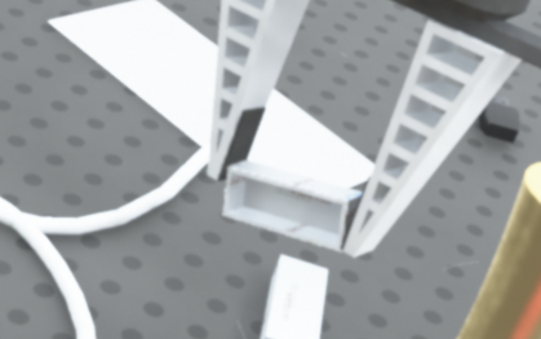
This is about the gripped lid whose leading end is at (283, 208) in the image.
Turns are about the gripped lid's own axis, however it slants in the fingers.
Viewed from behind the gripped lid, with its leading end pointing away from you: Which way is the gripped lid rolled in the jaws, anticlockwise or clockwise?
clockwise
